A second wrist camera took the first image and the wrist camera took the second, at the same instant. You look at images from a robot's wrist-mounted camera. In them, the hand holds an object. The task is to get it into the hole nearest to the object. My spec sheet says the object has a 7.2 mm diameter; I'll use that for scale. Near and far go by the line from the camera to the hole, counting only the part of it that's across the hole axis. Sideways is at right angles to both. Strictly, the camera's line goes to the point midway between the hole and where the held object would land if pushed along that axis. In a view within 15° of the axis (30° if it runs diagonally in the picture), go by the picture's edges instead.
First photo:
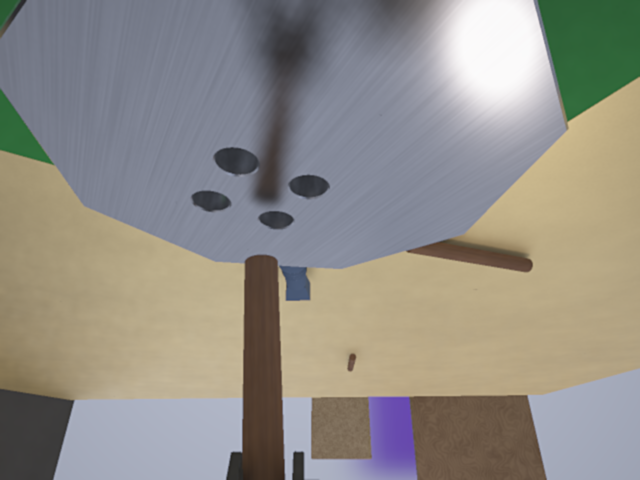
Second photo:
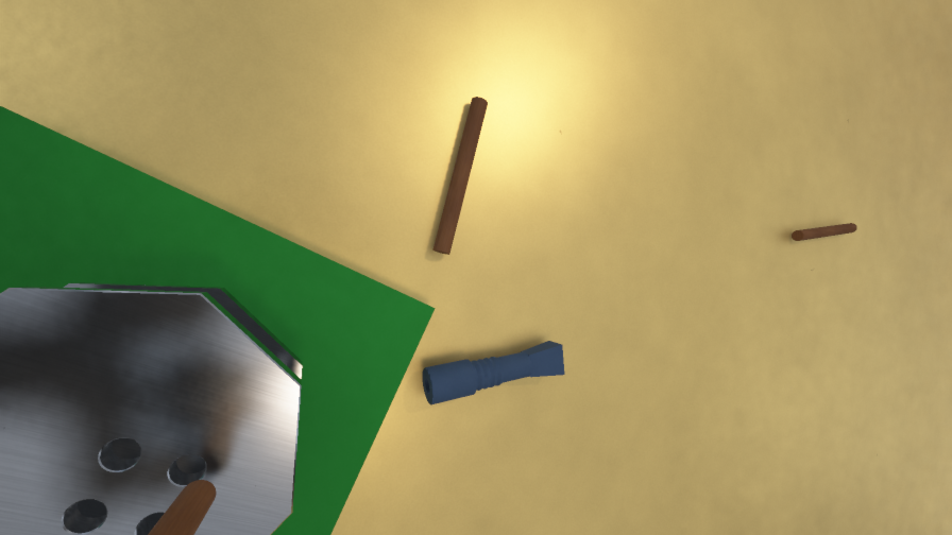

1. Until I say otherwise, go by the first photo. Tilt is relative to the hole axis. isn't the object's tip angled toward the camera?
no
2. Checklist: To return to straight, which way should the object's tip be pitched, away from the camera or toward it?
The tip should be pitched 3° toward the camera.
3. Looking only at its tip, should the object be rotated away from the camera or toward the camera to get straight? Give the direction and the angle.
Toward the camera, 3°
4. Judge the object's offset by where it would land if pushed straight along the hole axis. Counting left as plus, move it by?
-2.6 mm
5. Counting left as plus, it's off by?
2.6 mm
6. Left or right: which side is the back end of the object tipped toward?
Right
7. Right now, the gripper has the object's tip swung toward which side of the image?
Left
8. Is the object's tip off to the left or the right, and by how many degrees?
The left, 4°
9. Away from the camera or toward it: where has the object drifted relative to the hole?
Away from it
